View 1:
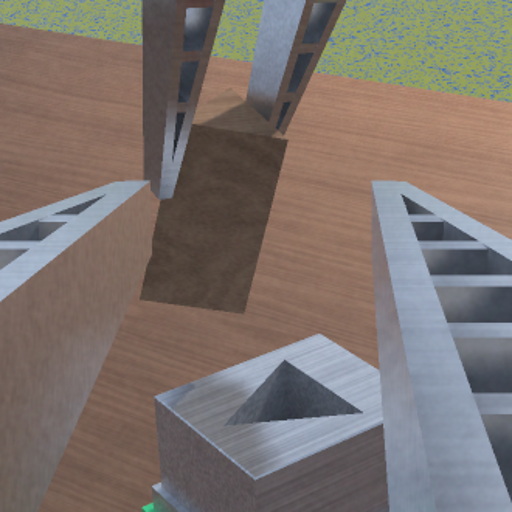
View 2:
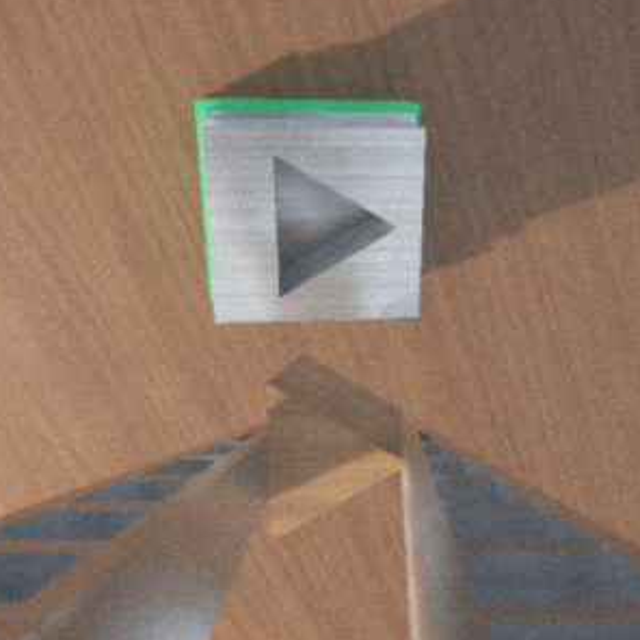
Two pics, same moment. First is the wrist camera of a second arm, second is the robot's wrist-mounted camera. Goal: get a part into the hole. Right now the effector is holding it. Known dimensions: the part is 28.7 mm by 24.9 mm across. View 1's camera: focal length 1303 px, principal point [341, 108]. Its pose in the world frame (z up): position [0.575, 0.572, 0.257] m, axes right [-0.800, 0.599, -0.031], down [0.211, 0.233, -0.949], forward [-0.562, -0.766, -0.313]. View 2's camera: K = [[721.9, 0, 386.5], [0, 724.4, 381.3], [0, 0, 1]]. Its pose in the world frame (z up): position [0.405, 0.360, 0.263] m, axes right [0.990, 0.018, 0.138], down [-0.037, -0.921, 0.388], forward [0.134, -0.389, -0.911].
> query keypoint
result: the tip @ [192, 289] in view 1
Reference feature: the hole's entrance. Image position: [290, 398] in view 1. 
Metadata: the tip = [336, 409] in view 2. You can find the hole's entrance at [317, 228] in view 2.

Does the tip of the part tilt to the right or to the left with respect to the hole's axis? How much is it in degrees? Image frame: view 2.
Right, 5°

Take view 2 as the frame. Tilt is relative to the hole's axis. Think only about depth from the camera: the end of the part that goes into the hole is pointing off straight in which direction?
Away from the camera

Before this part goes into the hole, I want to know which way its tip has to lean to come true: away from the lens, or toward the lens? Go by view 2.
Toward the lens

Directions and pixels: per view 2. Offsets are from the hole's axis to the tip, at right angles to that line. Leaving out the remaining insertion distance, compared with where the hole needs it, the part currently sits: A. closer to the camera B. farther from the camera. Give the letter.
B
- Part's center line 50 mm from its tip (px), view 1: [228, 132]
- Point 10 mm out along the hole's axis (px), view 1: [288, 363]
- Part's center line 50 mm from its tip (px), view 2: [317, 457]
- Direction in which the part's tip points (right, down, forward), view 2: [0.00, -0.14, 0.99]
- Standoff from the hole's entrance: 16.1 mm
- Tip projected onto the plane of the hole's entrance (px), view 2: [331, 384]
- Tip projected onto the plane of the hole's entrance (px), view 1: [196, 341]
